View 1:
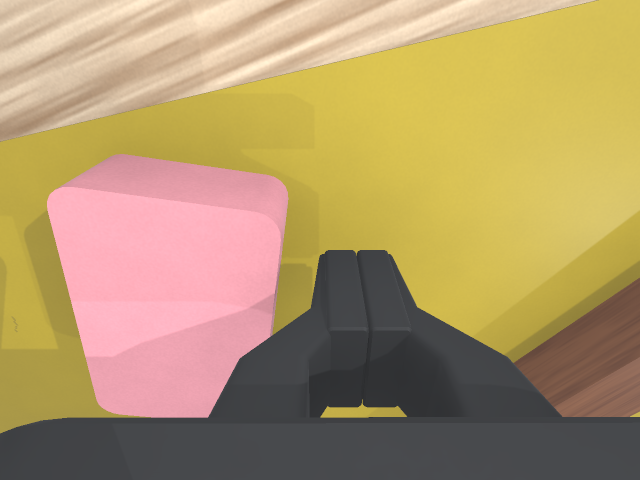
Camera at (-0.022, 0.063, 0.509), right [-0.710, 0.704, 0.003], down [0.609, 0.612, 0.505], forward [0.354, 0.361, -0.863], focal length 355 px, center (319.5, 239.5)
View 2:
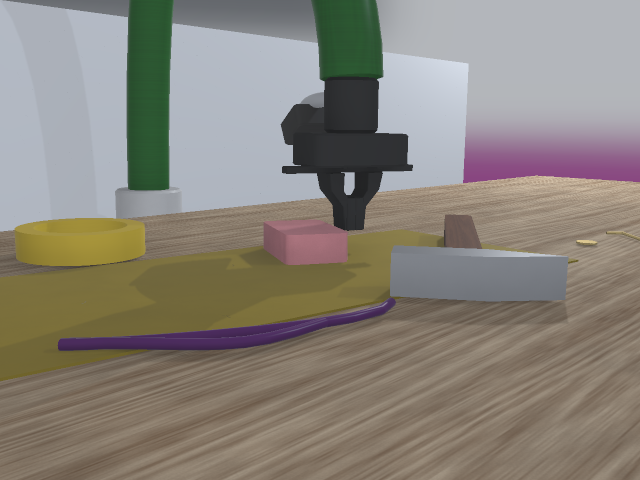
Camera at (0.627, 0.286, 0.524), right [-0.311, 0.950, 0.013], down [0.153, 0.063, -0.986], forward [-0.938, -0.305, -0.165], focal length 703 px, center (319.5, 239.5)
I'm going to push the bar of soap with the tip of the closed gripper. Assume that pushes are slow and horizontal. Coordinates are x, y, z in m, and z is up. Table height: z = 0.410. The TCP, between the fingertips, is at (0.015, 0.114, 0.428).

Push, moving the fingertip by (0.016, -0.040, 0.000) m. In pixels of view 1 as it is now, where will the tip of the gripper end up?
(205, 234)

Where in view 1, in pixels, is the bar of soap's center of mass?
(188, 303)

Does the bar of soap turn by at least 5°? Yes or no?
Yes

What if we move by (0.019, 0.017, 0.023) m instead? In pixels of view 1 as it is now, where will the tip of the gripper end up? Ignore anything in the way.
(351, 416)

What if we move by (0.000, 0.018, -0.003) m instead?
(393, 314)

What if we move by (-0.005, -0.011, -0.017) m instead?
(337, 223)
